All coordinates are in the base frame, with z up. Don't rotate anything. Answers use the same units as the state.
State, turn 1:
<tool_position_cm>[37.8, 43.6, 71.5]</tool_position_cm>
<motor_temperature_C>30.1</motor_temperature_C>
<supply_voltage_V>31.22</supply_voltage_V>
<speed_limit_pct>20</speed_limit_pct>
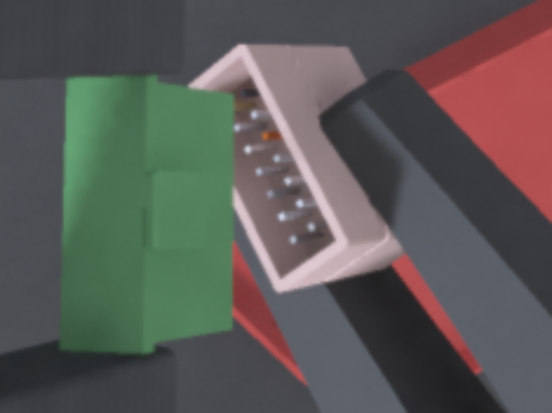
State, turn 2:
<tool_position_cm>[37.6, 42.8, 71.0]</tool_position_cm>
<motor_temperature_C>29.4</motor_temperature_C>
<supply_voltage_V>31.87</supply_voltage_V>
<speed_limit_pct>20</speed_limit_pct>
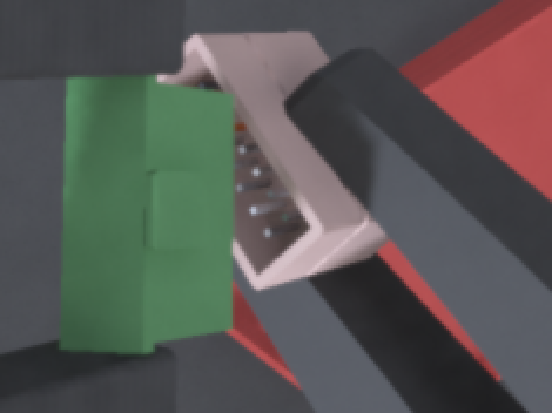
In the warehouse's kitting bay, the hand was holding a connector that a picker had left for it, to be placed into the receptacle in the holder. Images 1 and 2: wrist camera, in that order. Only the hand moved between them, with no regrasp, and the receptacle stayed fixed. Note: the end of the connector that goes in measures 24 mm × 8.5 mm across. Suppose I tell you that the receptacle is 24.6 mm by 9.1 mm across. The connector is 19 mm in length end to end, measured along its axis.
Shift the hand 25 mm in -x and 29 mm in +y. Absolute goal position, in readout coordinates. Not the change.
[35.1, 45.7, 71.0]

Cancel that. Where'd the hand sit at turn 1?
[37.8, 43.6, 71.5]
